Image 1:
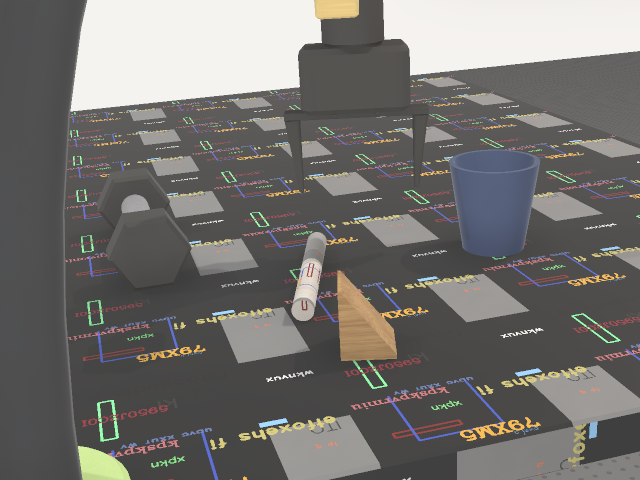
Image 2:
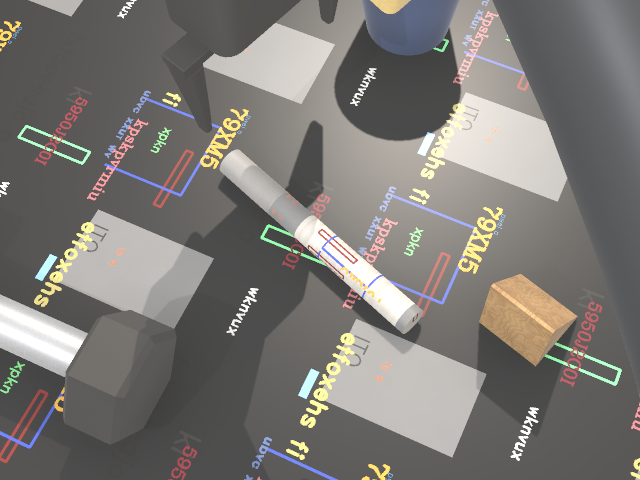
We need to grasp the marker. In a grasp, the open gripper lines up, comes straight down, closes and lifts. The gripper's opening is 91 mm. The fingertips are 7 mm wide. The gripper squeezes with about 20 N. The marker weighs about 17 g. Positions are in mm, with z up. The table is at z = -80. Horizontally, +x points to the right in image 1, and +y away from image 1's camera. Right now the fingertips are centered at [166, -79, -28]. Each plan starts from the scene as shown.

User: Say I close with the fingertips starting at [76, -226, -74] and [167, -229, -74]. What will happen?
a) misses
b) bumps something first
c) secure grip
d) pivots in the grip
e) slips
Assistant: a

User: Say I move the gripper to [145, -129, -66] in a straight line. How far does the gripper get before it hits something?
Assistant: All the way

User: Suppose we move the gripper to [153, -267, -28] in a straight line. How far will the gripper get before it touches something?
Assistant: All the way

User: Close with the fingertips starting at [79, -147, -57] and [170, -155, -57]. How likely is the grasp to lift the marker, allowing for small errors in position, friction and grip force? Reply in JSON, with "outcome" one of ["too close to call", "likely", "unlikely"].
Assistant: {"outcome": "unlikely"}

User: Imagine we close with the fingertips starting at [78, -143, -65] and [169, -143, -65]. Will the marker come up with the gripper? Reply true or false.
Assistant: false

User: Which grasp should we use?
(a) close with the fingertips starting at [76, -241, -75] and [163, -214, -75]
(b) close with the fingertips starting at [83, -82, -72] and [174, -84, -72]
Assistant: (b)

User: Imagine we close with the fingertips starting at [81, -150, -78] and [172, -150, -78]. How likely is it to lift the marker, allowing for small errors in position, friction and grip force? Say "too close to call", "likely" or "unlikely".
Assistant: likely
